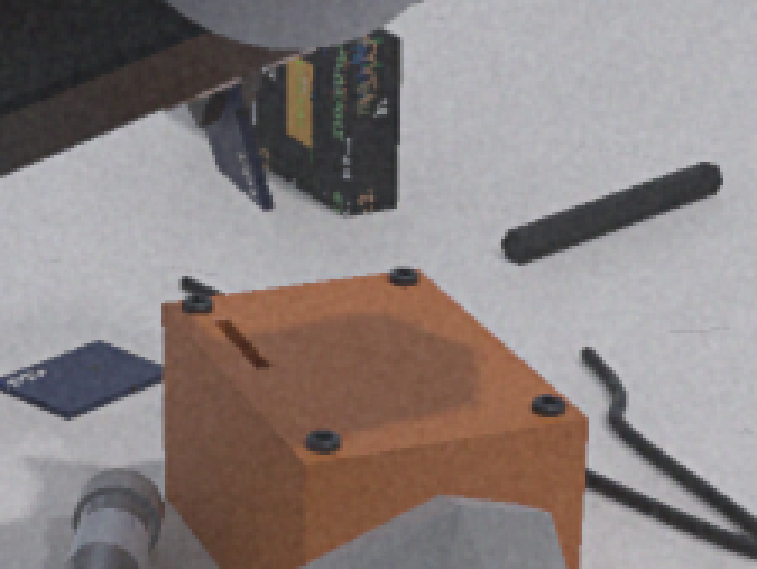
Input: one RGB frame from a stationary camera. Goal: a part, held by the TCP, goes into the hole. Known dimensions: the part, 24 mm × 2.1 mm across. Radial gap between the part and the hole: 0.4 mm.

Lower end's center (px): (246, 189)
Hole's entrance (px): (242, 342)
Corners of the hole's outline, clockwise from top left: (212, 319), (227, 317), (272, 366), (257, 368)
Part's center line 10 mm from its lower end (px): (231, 141)
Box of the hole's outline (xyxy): [212, 317, 272, 368]
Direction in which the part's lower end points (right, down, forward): [0.23, 0.81, 0.53]
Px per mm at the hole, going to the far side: 2.1
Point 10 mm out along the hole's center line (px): (242, 293)
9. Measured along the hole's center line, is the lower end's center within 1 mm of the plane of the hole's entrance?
No
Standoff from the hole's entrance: 31.3 mm
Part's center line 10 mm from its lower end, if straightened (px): (246, 137)
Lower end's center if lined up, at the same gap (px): (242, 186)
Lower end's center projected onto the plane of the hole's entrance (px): (245, 345)
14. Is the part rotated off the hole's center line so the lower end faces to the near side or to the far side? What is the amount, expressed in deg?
Far side, 6 degrees
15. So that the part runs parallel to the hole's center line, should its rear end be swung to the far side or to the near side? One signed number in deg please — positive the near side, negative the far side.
-6
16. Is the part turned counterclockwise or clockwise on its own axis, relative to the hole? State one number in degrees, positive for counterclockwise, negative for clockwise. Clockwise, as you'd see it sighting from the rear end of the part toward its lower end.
1
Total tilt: 17 degrees
